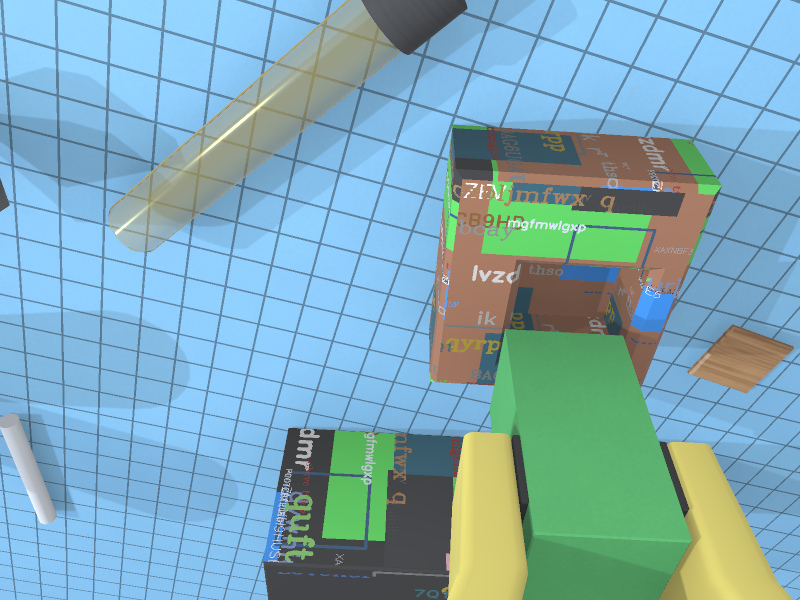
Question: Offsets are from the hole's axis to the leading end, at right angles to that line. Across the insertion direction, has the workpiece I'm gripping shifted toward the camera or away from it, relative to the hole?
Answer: It has shifted away from the camera.

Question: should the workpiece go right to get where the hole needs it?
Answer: yes

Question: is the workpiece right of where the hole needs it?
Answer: no

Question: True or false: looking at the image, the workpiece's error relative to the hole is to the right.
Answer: False
